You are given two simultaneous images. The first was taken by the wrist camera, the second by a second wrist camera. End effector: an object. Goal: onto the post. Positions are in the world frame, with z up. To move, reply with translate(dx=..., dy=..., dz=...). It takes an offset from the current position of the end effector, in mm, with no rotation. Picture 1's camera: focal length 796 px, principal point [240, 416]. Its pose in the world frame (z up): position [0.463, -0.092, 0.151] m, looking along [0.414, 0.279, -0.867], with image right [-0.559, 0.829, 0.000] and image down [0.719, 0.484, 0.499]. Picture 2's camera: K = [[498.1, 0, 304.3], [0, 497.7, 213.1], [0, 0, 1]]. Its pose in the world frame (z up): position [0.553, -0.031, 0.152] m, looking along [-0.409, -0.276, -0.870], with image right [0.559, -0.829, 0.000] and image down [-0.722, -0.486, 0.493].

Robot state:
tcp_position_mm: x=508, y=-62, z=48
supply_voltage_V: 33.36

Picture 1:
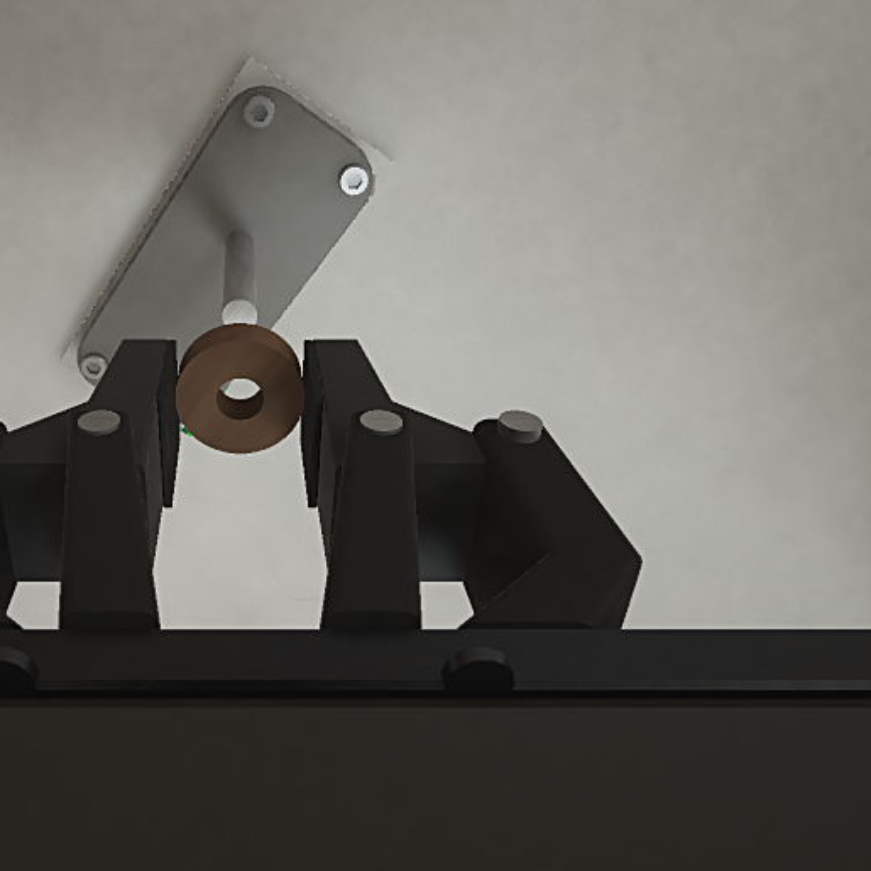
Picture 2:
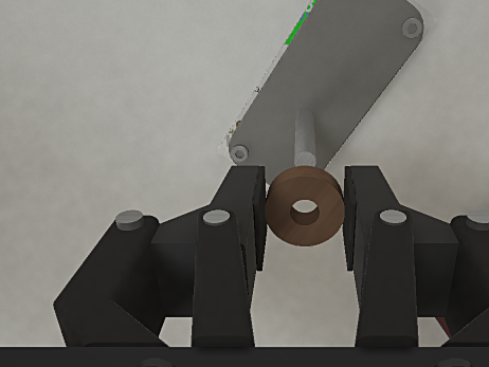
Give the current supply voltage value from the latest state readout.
33.36 V
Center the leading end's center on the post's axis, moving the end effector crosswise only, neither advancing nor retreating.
translate(dx=0, dy=0, dz=0)
